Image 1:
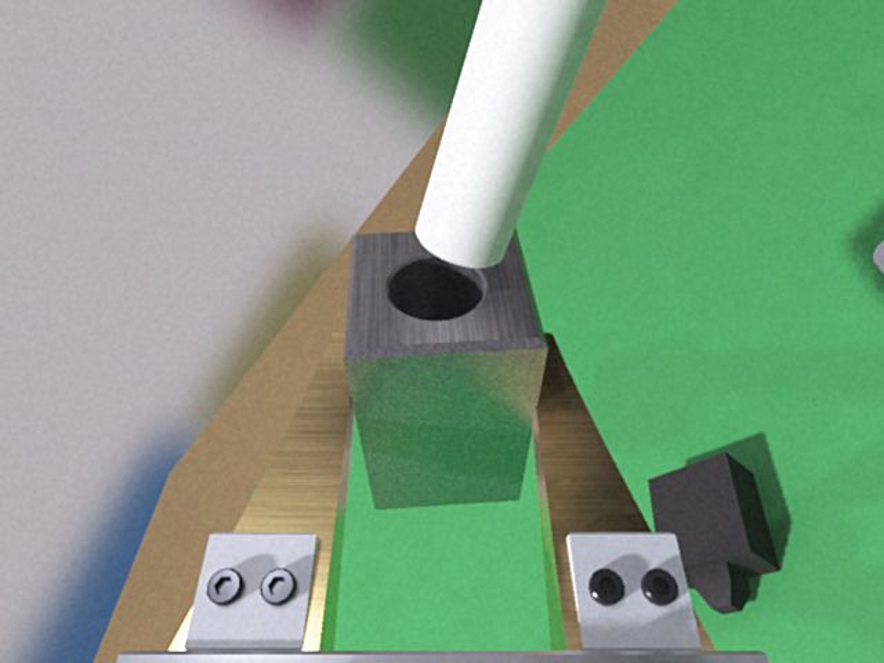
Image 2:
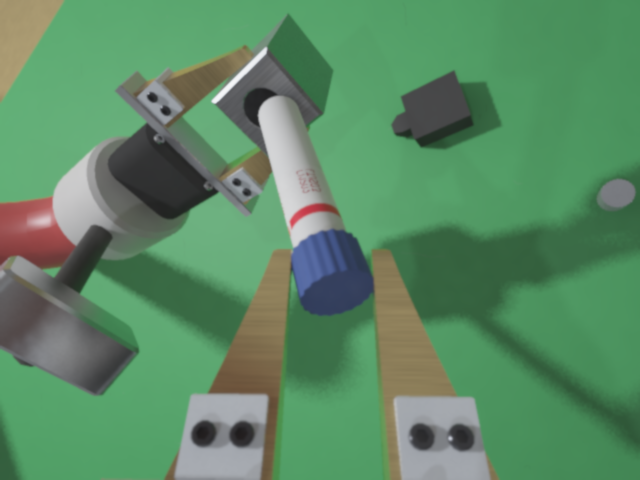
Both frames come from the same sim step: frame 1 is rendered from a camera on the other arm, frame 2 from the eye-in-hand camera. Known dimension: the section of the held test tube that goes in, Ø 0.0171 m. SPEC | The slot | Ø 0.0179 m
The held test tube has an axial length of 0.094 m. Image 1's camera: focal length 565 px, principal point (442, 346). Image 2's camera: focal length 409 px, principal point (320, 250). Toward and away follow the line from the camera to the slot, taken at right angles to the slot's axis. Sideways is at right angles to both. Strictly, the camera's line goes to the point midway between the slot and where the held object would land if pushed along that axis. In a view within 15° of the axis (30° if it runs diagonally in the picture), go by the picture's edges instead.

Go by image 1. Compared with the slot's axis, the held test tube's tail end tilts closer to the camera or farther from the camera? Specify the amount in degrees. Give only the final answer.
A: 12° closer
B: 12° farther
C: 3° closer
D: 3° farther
B
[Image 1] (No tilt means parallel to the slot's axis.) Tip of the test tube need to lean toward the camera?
No
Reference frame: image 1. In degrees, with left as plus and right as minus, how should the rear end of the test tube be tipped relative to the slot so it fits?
+17°
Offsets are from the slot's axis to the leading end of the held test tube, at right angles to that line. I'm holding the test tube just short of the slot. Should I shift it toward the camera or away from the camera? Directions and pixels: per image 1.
I should shift it toward the camera.
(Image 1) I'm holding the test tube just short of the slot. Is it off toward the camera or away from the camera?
It's off away from the camera.
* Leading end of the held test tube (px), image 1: (458, 246)
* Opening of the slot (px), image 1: (436, 285)
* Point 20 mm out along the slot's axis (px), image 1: (434, 190)
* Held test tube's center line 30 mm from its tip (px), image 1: (516, 79)
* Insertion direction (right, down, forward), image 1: [0.01, 0.68, 0.73]
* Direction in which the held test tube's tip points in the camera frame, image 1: [-0.29, 0.78, 0.56]
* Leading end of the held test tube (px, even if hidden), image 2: (278, 113)
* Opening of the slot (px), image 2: (263, 109)
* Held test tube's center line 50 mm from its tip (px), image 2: (304, 191)
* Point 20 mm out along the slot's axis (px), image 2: (253, 130)
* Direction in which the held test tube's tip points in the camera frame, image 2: [-0.24, -0.74, 0.63]
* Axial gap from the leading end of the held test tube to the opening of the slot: 4 mm
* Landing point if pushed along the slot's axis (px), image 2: (280, 109)
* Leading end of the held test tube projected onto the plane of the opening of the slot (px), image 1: (458, 264)
